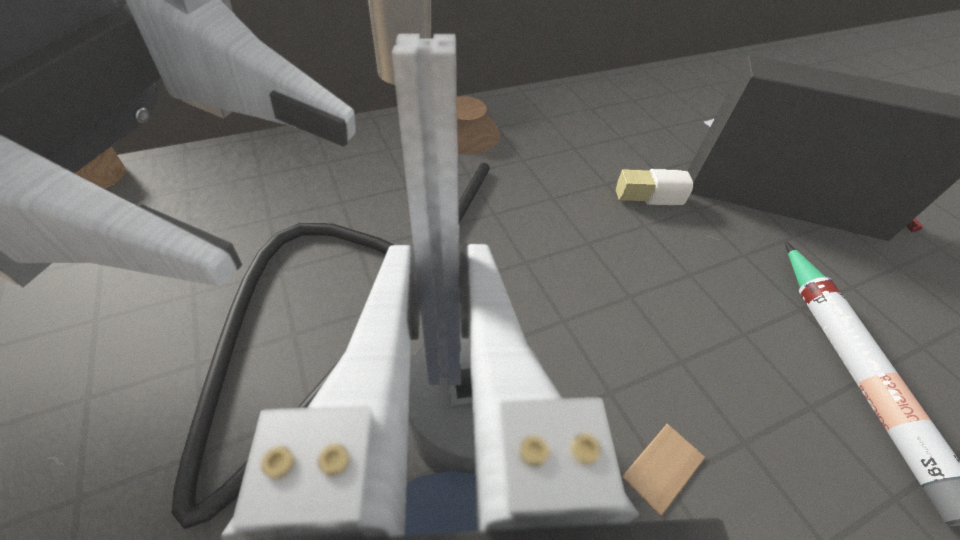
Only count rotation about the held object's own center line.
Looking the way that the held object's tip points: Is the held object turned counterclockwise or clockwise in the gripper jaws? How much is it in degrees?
2° clockwise
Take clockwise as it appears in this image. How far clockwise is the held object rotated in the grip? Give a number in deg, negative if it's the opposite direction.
2
